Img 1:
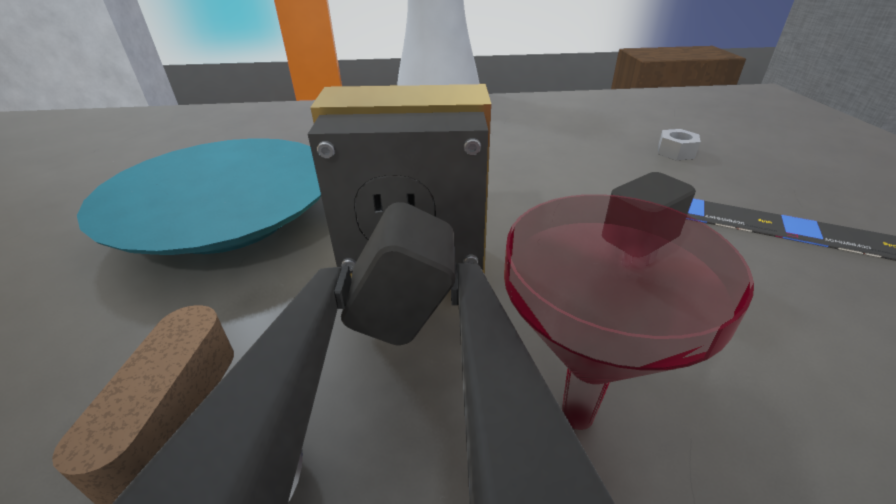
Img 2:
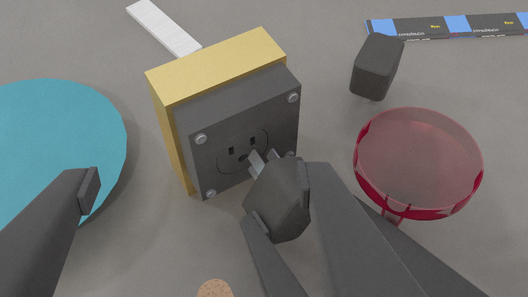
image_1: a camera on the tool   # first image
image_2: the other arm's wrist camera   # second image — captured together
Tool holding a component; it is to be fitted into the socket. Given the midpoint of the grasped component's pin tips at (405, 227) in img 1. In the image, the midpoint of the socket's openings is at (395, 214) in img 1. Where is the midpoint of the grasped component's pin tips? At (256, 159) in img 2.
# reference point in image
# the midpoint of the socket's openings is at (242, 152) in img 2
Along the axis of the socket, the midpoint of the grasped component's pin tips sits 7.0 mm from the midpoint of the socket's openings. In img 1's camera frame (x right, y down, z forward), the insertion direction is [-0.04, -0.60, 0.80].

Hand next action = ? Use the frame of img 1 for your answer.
Twist the component 30.8° anticlockwise, as seen from its rear end. Move the component 4.4 mm to the left and 0.6 mm toward the viewer. Then push it straight in.
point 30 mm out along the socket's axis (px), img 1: (388, 262)
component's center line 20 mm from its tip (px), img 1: (401, 258)
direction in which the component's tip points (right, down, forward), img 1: [-0.03, -0.58, 0.81]
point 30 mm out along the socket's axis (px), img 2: (271, 194)
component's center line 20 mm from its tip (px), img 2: (275, 187)
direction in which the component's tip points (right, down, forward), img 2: [-0.49, -0.70, 0.52]
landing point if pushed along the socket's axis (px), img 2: (249, 150)
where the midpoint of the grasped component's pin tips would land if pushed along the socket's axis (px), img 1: (406, 217)
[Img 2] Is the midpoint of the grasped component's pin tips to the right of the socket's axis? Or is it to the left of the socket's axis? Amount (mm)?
3.6 mm right
